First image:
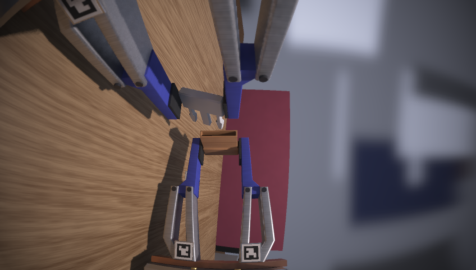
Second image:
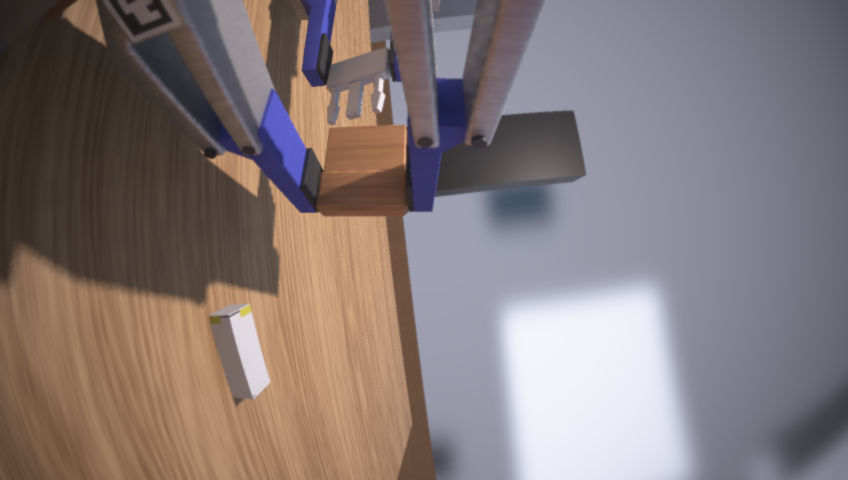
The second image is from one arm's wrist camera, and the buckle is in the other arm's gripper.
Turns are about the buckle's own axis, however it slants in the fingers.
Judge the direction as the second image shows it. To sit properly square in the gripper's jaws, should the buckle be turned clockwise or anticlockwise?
clockwise
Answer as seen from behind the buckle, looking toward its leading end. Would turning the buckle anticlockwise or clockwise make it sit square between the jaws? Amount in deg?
18° anticlockwise
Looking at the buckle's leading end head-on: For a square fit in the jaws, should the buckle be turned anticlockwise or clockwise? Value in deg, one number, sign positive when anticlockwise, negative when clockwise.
-18
